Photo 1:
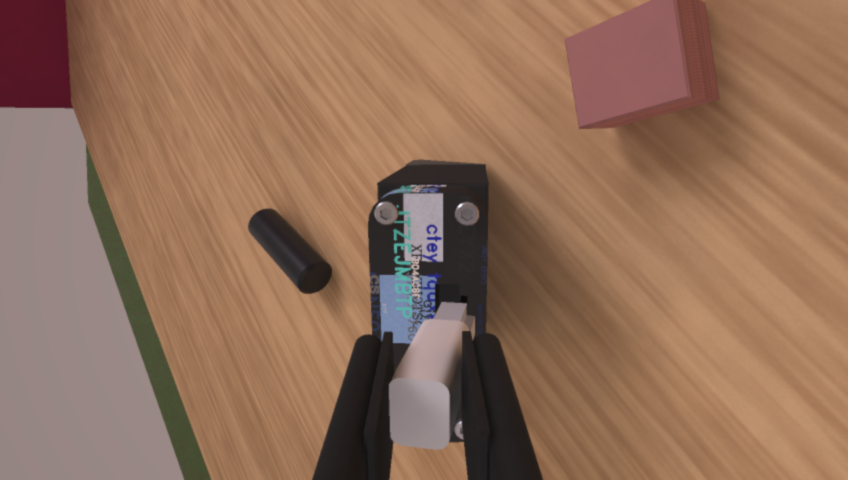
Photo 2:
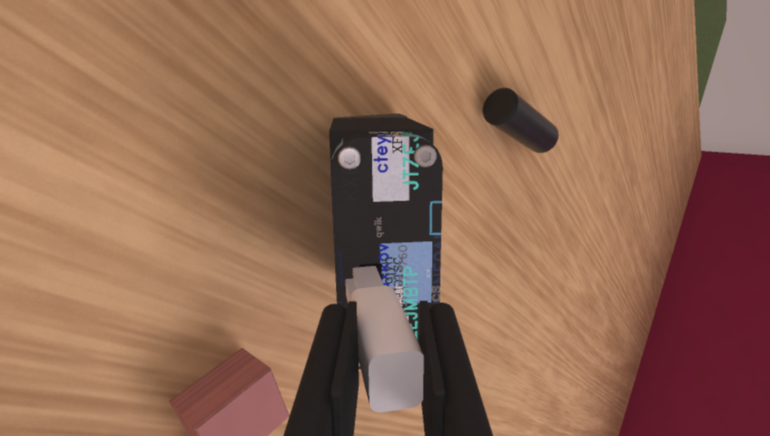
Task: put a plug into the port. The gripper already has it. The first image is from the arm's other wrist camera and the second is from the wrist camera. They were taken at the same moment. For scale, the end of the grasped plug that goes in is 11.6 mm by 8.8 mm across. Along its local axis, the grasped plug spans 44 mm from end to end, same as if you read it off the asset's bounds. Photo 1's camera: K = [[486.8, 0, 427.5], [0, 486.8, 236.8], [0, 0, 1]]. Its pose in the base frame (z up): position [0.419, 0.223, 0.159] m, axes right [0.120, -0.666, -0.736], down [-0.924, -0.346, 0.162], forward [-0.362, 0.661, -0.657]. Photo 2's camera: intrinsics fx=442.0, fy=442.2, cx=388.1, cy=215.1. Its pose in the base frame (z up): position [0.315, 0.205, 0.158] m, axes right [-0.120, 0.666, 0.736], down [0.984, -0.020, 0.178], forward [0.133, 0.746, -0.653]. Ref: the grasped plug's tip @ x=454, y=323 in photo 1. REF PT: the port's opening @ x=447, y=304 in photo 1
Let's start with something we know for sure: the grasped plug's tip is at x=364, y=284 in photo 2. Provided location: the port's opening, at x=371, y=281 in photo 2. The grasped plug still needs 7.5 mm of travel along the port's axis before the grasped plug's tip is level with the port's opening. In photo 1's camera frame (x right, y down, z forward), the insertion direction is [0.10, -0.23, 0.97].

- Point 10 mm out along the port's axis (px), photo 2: x=373, y=296

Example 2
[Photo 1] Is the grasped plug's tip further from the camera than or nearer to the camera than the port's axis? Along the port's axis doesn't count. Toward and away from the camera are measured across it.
Further

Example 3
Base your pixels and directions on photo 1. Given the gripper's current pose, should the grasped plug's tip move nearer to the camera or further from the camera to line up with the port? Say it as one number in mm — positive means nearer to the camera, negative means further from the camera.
2.1

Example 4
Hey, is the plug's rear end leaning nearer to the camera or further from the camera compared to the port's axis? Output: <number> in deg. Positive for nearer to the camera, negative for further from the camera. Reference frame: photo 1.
1

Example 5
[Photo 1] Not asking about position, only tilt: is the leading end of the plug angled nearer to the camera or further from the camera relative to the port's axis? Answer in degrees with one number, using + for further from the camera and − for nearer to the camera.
1

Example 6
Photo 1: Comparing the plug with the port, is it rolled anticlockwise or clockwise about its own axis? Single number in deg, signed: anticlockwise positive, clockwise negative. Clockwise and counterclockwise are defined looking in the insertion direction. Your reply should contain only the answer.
0
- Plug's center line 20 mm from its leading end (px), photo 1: x=441, y=355
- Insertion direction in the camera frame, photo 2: [-0.10, -0.27, 0.96]
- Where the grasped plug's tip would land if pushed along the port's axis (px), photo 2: x=363, y=274

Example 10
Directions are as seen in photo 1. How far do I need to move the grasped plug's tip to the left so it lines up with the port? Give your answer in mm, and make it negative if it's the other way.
2.6

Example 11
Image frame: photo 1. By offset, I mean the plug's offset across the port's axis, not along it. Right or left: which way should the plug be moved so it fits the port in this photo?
left
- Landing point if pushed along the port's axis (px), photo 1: x=455, y=312
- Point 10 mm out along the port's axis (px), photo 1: x=444, y=318

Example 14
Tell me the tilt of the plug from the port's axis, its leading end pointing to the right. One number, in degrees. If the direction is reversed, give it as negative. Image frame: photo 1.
6

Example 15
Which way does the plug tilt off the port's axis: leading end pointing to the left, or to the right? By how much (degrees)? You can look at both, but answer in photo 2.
Left, 6°

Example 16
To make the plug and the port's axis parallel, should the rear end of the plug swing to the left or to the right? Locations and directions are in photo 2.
Left
